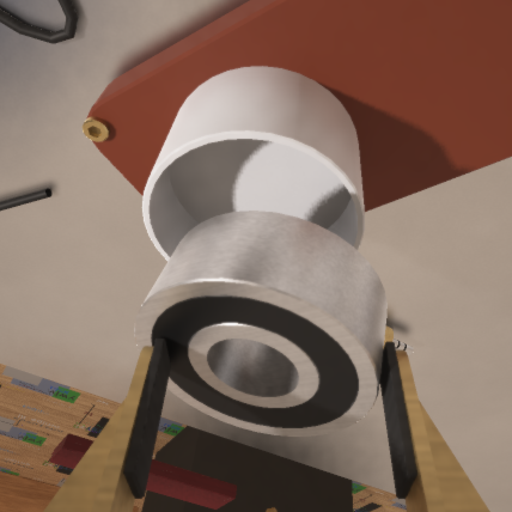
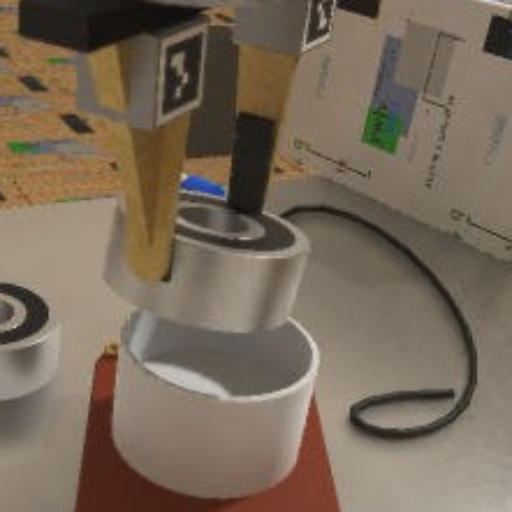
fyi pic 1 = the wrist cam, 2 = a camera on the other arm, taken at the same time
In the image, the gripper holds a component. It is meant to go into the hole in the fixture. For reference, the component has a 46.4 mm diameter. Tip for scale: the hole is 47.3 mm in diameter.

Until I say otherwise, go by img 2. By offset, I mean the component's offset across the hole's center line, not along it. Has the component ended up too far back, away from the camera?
No
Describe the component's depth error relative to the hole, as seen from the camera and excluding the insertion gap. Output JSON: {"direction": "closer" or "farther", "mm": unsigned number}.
{"direction": "closer", "mm": 3.5}
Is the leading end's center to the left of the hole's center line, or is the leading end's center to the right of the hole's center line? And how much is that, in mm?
left, 7.6 mm
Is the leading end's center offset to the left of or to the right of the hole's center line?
left
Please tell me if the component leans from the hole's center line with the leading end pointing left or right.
left
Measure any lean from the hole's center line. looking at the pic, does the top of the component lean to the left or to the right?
right
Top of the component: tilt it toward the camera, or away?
Toward
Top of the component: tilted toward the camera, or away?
Away
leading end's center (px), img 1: (276, 297)
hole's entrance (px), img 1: (253, 227)
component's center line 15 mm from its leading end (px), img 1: (256, 356)
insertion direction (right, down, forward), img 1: [0.03, -0.65, 0.76]
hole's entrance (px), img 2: (219, 341)
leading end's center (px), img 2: (195, 289)
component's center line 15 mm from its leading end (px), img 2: (210, 230)
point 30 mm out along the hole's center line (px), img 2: (236, 233)
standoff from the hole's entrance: 15.6 mm
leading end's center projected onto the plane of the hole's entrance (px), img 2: (188, 343)
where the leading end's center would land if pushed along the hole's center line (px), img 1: (281, 245)
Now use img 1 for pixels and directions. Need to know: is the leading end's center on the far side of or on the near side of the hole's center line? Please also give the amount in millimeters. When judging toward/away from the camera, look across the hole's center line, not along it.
far side, 4.7 mm
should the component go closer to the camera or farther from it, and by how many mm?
closer to the camera, 4.7 mm
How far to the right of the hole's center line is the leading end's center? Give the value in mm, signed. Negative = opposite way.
6.9
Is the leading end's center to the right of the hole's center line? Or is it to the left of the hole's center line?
right
